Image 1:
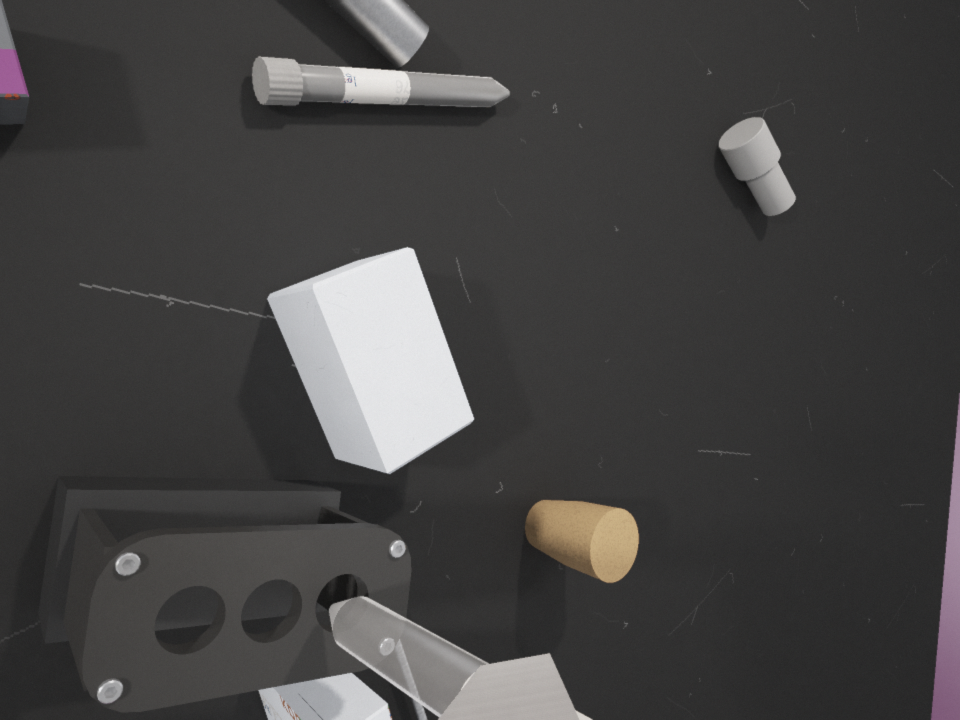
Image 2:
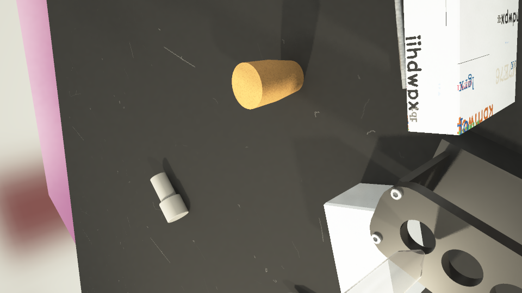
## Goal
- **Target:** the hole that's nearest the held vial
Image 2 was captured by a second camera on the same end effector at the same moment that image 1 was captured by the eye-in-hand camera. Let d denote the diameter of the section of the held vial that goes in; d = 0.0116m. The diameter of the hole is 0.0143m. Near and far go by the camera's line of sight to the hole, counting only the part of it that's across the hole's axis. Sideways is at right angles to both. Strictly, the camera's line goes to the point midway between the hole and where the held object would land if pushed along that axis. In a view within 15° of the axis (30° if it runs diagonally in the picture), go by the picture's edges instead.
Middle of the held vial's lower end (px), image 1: (334, 609)
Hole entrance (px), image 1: (342, 603)
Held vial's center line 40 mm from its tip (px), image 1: (434, 671)
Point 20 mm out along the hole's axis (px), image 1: (382, 630)
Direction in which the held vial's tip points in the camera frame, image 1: [-0.64, 0.00, 0.77]
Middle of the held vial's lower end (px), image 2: (421, 253)
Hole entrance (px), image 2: (417, 237)
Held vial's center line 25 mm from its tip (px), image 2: (383, 286)
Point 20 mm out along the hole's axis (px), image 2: (390, 260)
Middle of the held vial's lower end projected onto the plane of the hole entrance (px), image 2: (428, 246)
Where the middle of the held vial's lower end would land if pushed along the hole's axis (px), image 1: (324, 602)

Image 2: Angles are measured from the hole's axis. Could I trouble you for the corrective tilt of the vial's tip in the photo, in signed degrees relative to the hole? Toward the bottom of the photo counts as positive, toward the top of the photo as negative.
-2°

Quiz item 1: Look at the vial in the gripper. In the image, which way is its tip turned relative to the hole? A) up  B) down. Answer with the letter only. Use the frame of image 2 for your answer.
B

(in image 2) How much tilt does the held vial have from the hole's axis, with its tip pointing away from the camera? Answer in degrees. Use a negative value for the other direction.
-1

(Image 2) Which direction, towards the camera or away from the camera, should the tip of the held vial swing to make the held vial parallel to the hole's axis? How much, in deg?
Away, 1 deg

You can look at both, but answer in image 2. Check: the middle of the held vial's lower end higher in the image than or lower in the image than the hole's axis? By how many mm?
Lower, 5.0 mm

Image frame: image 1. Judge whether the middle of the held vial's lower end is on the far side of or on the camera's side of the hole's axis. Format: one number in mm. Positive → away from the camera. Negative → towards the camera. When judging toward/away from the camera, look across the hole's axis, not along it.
-4.5

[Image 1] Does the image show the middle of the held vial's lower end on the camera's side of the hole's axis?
Yes
